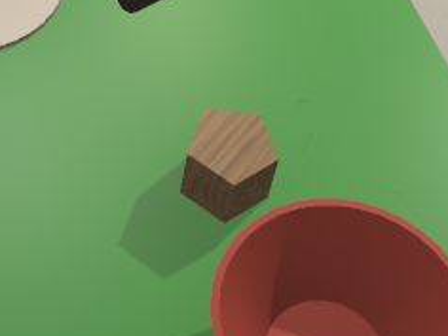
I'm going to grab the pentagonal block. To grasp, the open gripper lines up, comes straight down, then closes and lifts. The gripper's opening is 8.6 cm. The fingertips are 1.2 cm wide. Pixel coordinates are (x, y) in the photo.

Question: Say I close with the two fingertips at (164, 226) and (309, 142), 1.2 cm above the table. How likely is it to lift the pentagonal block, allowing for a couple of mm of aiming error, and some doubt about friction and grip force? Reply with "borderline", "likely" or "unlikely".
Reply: likely
